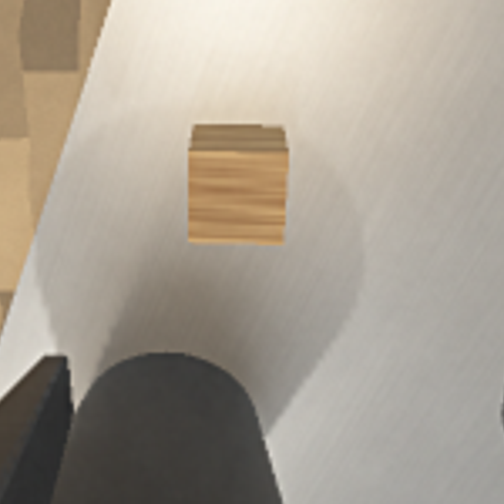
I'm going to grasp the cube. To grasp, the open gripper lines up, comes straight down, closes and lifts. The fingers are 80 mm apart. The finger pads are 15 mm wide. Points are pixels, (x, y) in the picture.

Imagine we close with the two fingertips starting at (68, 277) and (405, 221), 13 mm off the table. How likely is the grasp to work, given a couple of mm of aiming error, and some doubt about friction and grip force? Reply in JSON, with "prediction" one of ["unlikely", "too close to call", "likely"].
{"prediction": "too close to call"}
